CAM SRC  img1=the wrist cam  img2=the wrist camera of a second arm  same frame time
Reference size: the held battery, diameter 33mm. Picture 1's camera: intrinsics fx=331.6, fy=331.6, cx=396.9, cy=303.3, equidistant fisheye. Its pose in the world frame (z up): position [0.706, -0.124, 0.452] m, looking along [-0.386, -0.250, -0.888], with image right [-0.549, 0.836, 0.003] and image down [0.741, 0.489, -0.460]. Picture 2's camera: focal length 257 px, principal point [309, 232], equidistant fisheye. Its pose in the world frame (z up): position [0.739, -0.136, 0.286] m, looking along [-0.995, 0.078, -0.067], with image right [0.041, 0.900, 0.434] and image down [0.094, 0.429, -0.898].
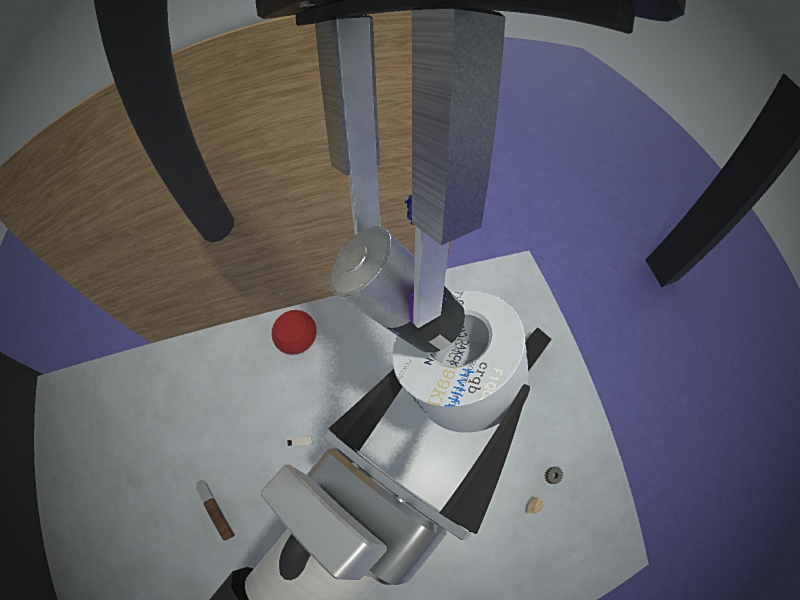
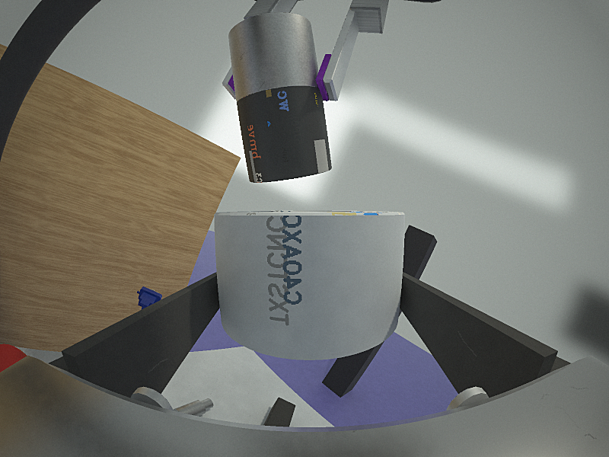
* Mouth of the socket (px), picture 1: [457, 337]
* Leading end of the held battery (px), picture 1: [436, 323]
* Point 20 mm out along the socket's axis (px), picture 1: [448, 314]
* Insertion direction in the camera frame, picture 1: [0.36, 0.63, 0.69]
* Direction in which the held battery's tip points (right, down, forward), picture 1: [0.59, 0.45, 0.67]
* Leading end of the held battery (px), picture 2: [290, 174]
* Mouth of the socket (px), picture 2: [307, 211]
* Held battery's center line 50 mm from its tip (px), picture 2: [272, 53]
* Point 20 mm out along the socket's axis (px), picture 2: [307, 162]
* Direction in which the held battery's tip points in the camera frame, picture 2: [0.14, 0.93, 0.34]
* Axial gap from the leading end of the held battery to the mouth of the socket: 14.7 mm
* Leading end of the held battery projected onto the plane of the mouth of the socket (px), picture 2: [290, 211]
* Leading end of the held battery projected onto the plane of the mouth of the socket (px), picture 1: [443, 338]

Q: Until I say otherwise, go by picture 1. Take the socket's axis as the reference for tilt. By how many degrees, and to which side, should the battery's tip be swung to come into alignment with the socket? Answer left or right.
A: 16 degrees, left

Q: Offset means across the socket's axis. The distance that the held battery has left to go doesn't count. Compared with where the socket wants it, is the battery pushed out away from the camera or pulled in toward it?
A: Pushed out

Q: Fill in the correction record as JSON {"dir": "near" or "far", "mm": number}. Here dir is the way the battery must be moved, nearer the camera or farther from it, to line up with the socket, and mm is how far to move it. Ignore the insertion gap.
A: {"dir": "near", "mm": 2.8}

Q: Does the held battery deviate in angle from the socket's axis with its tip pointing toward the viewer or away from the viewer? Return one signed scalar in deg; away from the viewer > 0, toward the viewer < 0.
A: 3

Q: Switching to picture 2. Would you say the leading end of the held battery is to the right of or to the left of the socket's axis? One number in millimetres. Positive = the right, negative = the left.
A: -6.9
